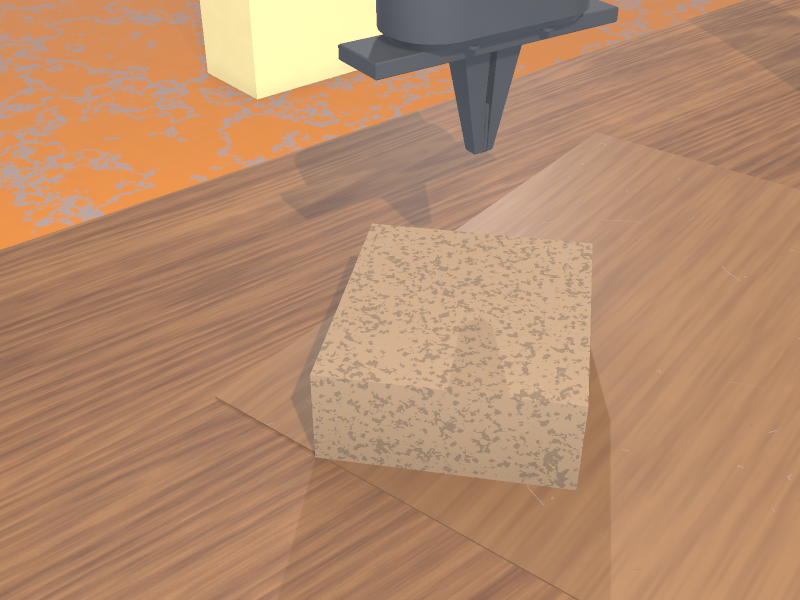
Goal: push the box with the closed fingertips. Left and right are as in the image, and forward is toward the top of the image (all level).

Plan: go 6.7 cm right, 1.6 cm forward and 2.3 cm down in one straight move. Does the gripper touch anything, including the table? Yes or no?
No
